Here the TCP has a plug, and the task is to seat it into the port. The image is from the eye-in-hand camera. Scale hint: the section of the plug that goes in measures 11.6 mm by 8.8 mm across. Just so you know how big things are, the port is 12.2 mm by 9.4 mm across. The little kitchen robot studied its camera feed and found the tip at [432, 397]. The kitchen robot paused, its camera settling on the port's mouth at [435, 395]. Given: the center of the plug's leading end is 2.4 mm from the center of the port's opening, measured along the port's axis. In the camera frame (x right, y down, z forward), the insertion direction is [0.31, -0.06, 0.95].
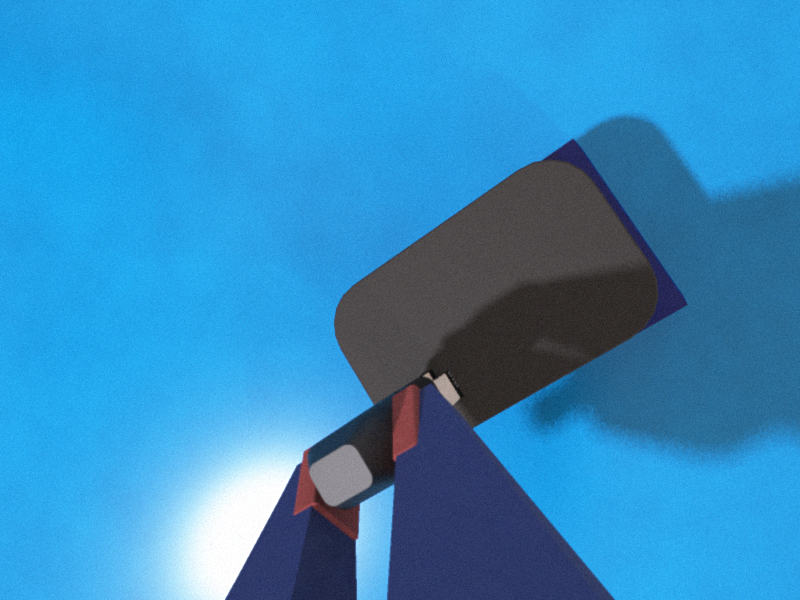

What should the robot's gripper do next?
It's lined up and straight, so push it straight in.

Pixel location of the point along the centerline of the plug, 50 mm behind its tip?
[349, 467]

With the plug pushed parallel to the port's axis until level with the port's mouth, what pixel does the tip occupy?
[435, 395]
